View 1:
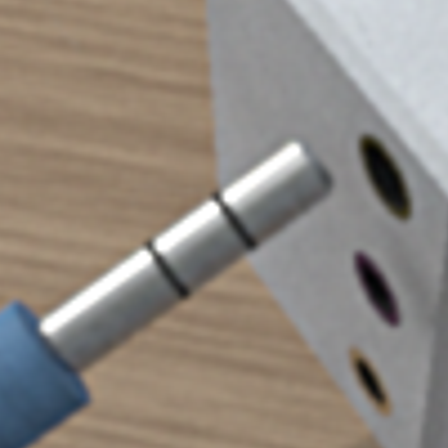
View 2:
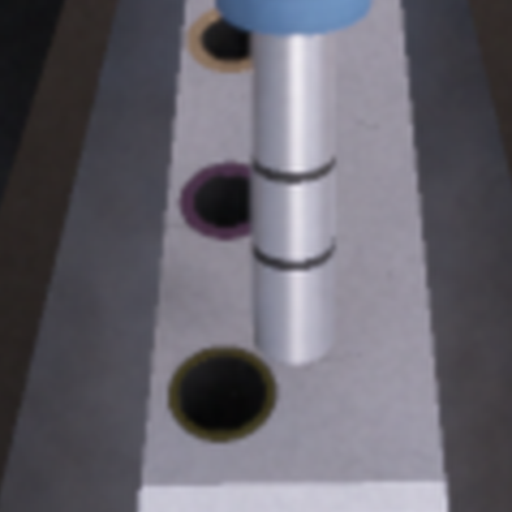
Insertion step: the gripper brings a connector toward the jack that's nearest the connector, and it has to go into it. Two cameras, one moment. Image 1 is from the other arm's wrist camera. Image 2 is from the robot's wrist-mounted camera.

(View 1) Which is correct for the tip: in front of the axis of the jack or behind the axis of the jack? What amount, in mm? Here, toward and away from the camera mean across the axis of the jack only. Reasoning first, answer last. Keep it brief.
View 1: tip at (319, 160), jack at (385, 177)
View 2: tip at (293, 348), jack at (222, 393)
Let g be the gap along the axis, d the offset away from view 1's camera, and s the offset downward in view 1
s ≈ -4.0 mm
In view 1 it looks 4.6 mm out along the axis: 0.94 g + 0.35 d + 0.01 s = 4.6
In view 2 it looks 5.8 mm across the axis (right is positive): 0.59 d - 0.81 s = 5.8
Solving: g = 3.3 mm, d = 4.3 mm
Answer: 4.3 mm behind
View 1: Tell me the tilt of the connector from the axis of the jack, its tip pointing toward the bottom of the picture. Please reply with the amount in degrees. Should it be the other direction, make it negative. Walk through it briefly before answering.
Tip at (319, 160)
30 mm back along its center line: (53, 352)
If it were straight, that would be at (24, 308)
The difference has a component of 51.8 px toward the bottom of the picture
At about 11.3 px/mm, that's 51.8 / 11.3 = 4.6 mm
Its tail end leans asin(4.6 / 30) = 9° that way, so its tip points toward the top of the picture
Answer: -9
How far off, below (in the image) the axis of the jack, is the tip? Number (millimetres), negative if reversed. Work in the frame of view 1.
-4.0
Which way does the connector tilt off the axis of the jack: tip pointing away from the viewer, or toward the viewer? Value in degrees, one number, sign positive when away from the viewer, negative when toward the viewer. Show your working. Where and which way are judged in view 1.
If it were straight, the connector would be seen about 71° from end-on
It's seen about 88° from end-on
Its tail end leans 88 - 71 = 17° away from the viewer, so its tip points toward the viewer
Answer: -17
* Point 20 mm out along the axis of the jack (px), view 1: (191, 276)
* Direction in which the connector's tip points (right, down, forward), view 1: [0.81, -0.58, 0.01]
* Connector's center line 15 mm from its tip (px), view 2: (293, 179)
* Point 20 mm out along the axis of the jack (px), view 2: (210, 229)
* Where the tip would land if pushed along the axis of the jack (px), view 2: (294, 374)
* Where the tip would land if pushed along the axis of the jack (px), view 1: (350, 145)
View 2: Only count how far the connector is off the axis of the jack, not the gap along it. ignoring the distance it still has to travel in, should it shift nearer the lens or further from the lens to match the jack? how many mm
nearer the lens, 1.3 mm
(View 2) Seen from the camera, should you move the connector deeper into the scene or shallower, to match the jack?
Shallower
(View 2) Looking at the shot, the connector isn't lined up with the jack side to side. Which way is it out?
Right
